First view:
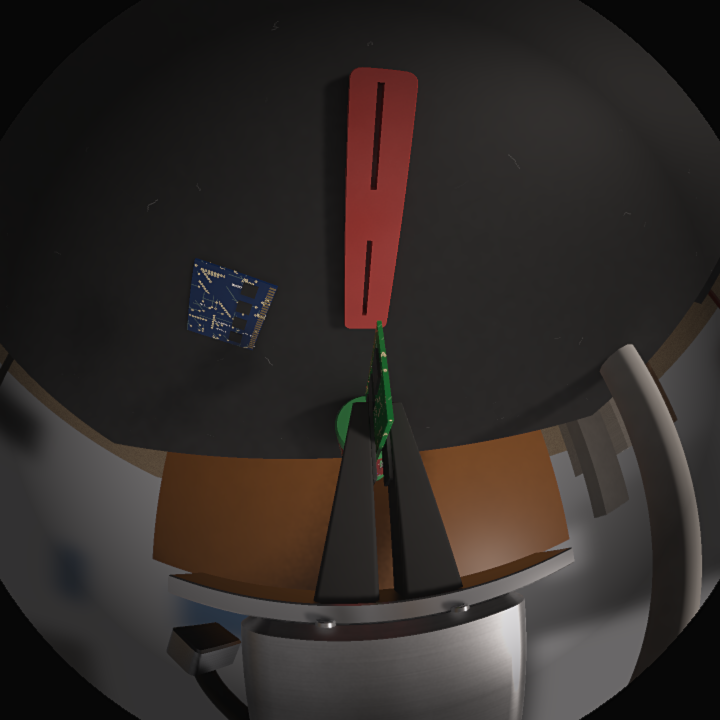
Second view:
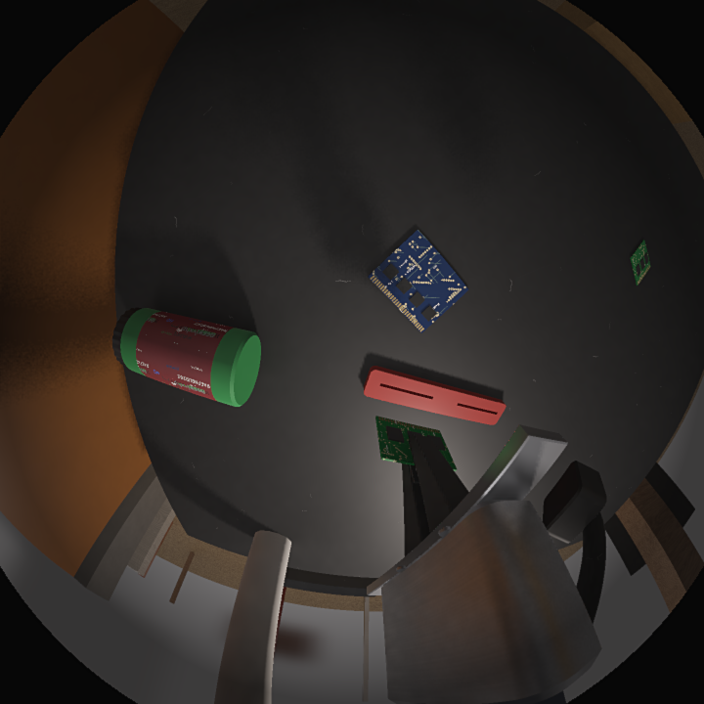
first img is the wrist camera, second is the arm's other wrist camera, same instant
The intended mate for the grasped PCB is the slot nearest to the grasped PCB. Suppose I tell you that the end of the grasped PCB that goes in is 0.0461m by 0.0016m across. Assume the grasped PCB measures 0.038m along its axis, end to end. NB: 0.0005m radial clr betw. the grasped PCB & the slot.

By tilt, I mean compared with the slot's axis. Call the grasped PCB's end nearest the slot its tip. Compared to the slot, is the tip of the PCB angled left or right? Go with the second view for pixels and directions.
Left.

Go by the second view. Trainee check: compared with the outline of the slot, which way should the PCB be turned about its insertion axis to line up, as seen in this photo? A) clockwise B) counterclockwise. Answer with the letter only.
B

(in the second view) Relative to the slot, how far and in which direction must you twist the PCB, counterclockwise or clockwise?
Twist it 2° counterclockwise.

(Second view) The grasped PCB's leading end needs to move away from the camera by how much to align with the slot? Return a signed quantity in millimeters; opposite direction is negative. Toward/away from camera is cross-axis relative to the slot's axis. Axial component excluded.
5.0

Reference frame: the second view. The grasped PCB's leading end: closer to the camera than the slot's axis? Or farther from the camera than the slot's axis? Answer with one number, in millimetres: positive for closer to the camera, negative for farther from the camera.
5.0

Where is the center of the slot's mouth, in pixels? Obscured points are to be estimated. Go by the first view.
(366, 281)

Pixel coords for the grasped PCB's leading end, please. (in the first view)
(372, 362)

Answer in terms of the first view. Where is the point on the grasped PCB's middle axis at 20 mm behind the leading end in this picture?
(375, 405)

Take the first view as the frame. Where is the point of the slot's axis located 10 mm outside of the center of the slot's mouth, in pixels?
(368, 293)

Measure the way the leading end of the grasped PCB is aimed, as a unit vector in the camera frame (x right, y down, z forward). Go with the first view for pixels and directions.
[-0.03, -0.77, 0.64]

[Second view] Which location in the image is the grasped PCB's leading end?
(408, 424)

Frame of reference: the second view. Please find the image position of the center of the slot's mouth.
(407, 391)

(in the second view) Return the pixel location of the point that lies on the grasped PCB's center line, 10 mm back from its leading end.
(411, 433)

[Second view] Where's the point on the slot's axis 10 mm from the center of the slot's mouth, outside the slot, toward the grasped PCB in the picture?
(409, 398)

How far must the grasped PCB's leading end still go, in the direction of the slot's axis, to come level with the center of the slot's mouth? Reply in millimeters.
46.7 mm

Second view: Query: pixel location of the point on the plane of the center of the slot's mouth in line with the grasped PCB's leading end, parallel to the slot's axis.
(399, 388)

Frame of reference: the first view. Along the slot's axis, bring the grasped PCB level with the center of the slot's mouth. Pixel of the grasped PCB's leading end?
(364, 293)

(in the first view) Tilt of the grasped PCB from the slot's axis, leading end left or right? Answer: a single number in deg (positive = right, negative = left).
1

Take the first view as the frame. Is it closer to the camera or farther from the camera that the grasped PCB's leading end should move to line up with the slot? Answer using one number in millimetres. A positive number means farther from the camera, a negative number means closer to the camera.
-7.1
